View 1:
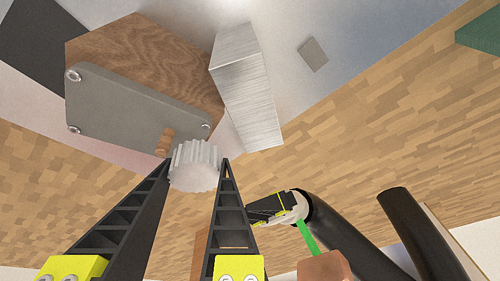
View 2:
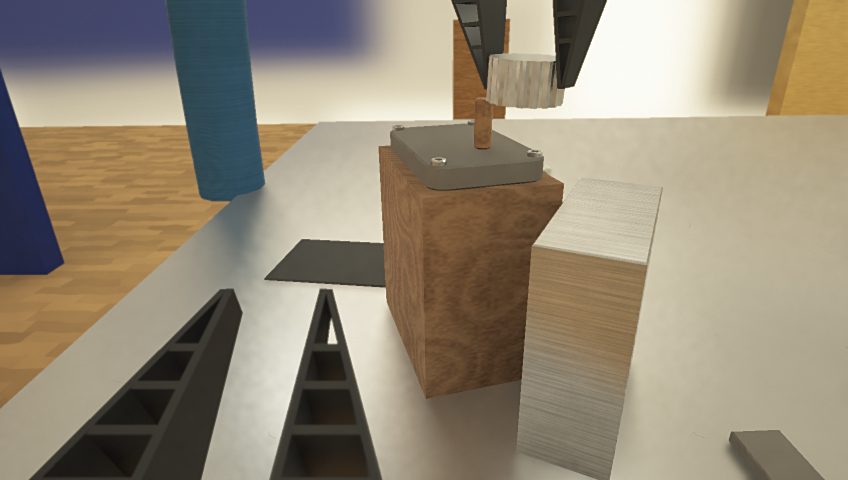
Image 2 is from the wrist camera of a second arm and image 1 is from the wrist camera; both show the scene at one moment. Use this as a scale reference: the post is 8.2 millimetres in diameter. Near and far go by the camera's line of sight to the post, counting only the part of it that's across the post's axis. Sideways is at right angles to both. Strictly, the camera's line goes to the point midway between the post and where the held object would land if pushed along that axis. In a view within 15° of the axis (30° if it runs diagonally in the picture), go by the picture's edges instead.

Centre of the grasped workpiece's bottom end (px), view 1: (198, 156)
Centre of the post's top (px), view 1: (161, 154)
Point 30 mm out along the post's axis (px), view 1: (145, 195)
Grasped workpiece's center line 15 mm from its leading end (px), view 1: (196, 174)
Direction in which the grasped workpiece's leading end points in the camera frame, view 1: [-0.13, -0.68, 0.72]
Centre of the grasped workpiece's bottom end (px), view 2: (524, 101)
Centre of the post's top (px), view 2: (483, 98)
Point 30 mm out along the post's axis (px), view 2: (486, 26)
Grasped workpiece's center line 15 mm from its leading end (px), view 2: (527, 64)
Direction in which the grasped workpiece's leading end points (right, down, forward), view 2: [-0.02, 0.90, 0.43]
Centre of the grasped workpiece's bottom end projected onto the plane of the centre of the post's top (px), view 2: (523, 103)
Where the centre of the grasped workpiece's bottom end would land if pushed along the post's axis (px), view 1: (198, 155)
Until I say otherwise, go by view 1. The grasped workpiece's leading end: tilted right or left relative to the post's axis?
Left
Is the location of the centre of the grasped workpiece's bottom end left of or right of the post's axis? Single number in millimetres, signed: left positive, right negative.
-22.8
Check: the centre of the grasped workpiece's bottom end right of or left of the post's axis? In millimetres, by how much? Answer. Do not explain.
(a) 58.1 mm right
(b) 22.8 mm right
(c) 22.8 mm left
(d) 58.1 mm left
b
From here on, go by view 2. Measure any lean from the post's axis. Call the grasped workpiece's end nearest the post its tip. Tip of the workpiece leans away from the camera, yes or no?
Yes
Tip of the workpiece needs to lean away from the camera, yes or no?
No
